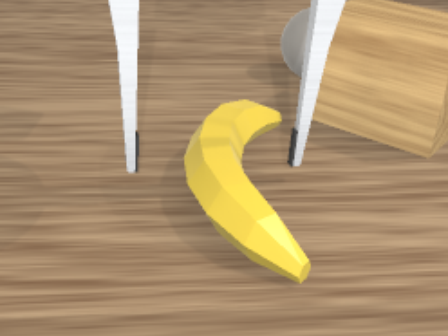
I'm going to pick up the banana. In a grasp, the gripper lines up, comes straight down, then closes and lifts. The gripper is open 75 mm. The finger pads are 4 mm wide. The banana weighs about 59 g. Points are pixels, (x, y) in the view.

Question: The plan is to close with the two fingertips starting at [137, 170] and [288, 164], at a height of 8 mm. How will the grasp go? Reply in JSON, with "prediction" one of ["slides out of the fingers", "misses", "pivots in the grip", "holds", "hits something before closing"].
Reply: {"prediction": "holds"}
